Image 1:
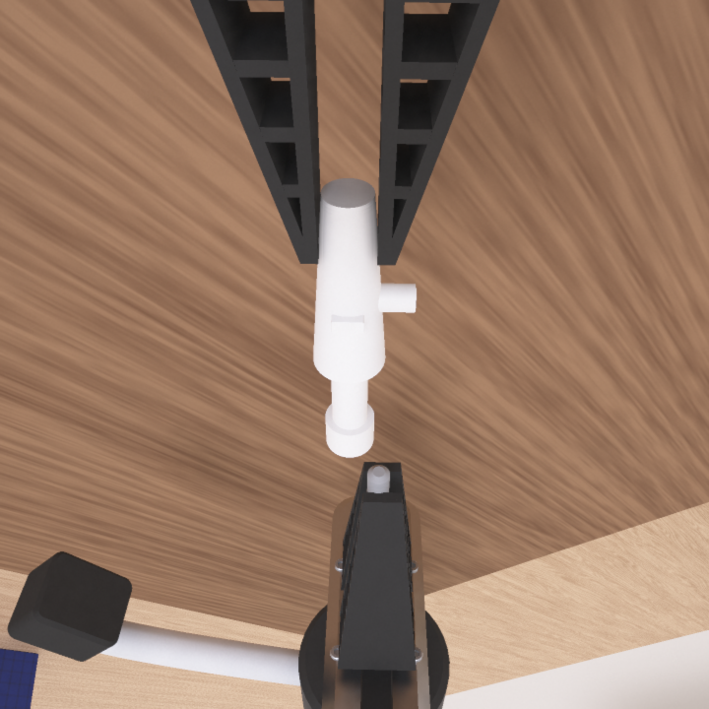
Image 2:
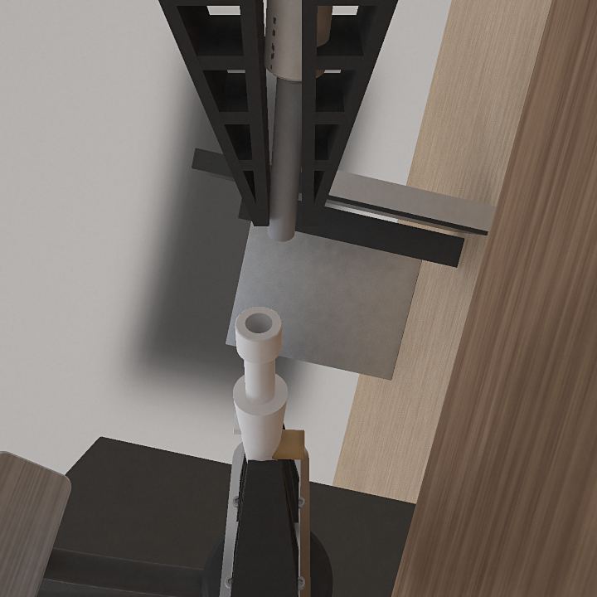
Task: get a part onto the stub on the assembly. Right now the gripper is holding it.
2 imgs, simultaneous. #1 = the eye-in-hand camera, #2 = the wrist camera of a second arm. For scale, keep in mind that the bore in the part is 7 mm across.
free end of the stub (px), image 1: (378, 471)
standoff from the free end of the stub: 22 mm
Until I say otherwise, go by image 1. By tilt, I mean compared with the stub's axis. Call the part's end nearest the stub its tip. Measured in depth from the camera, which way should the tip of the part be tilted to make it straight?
Away from the camera
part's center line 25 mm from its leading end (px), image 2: (260, 381)
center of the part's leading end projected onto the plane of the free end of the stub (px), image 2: (262, 258)
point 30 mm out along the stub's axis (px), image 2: (273, 321)
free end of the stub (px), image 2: (280, 237)
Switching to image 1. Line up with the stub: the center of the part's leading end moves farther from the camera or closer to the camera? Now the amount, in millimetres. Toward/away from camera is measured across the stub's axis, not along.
4 mm farther
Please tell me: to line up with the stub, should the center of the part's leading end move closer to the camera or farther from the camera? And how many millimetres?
4 mm farther
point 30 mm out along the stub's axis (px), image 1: (381, 408)
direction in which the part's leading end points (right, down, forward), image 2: [0.04, -0.71, -0.71]
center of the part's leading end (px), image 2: (258, 323)
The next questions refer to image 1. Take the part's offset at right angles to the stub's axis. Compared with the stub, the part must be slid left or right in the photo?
Right
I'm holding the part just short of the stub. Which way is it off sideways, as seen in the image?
Left.
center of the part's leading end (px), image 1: (350, 438)
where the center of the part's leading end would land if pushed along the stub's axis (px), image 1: (350, 483)
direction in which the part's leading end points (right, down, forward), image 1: [0.00, 0.70, 0.71]
